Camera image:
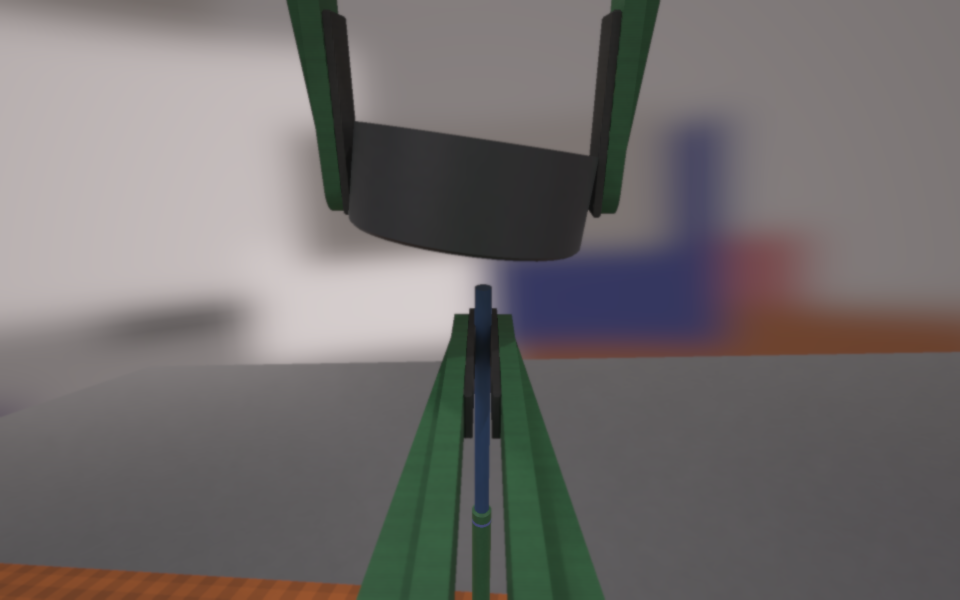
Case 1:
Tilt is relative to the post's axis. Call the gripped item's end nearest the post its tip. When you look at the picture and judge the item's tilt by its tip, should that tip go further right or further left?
The tip should go further right.

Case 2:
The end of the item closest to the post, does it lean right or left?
It leans left.

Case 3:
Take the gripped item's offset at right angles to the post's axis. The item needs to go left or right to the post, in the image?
Right

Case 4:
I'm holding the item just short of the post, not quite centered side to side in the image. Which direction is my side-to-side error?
Leftward.

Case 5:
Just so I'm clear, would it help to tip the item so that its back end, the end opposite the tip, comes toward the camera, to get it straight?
Yes

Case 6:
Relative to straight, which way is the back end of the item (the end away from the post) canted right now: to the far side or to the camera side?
Far side

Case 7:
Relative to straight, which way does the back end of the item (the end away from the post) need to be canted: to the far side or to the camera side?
Camera side
